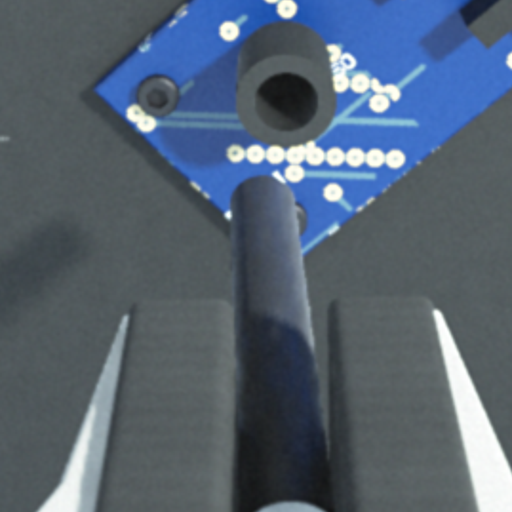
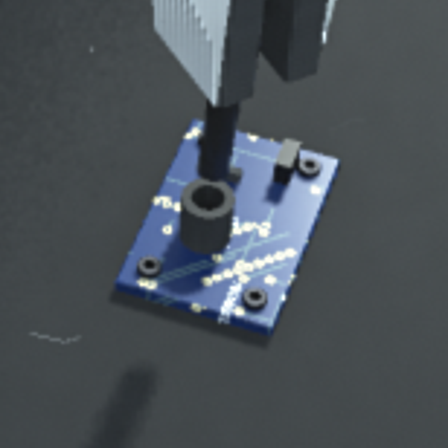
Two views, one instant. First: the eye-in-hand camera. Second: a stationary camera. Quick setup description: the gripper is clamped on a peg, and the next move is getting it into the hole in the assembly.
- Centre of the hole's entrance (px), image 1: (286, 102)
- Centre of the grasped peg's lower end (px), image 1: (262, 204)
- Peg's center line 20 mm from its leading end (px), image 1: (271, 322)
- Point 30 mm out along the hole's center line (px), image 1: (292, 238)
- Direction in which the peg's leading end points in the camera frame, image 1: [-0.01, -0.36, 0.93]
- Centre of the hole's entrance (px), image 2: (208, 197)
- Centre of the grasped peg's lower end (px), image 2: (212, 169)
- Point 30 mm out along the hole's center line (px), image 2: (217, 94)
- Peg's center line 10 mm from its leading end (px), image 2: (218, 135)
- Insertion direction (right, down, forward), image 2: [-0.03, 0.74, 0.67]
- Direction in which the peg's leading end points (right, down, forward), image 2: [-0.08, 0.73, 0.68]
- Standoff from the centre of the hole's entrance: 14.4 mm
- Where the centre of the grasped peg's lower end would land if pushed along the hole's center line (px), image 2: (208, 217)
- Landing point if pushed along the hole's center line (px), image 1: (262, 143)

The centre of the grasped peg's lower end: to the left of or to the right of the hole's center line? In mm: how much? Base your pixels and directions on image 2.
0.4 mm right

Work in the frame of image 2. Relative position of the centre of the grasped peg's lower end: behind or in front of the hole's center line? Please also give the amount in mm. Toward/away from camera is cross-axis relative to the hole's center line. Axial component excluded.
5.5 mm in front

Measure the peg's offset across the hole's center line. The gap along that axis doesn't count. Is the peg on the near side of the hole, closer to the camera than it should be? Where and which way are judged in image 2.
Yes

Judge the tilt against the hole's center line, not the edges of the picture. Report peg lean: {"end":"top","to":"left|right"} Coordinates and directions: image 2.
{"end":"top","to":"right"}

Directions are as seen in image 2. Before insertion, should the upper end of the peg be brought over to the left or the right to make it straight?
left

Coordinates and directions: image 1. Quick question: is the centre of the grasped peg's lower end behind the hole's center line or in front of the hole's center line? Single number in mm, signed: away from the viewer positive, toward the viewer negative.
4.8

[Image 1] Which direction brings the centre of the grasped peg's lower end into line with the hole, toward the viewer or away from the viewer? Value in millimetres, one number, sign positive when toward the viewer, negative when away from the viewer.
4.8
